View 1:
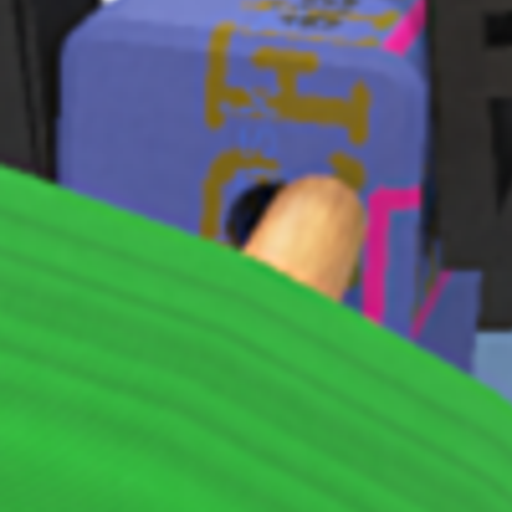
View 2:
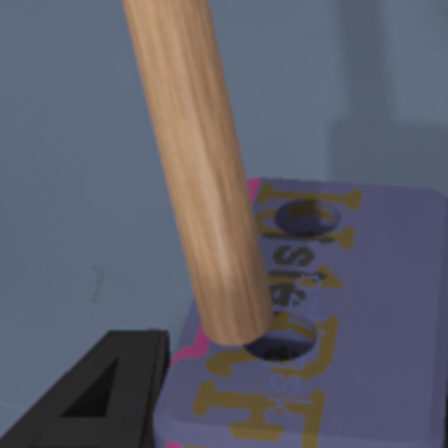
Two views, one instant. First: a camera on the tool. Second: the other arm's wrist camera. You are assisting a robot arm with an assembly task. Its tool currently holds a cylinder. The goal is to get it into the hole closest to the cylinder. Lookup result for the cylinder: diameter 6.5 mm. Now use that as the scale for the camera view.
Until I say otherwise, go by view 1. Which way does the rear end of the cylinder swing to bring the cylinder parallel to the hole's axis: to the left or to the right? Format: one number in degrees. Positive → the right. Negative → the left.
-7
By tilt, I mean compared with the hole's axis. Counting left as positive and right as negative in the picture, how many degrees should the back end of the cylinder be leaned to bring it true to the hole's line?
7°
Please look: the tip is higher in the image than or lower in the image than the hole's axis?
Higher
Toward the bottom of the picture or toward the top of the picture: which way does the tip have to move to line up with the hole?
Down
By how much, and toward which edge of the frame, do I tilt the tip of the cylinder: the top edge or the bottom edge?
7° toward the top edge
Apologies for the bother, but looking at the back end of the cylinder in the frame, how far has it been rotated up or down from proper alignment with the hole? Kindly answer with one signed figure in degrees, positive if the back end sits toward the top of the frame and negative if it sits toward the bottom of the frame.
+7°
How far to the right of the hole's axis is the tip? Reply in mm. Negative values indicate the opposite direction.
3.5
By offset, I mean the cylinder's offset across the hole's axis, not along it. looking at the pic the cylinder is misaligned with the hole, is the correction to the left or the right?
to the left
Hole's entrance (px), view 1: [276, 231]
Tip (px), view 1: [317, 225]
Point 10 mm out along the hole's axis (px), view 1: [242, 278]
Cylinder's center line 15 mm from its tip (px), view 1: [295, 270]
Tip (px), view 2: [237, 318]
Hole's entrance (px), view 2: [279, 335]
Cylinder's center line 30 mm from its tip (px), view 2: [174, 40]
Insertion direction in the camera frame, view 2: [0.01, 0.93, 0.37]
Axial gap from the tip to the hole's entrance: 3.1 mm
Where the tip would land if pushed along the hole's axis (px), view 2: [239, 345]
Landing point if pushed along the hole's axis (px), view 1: [327, 211]
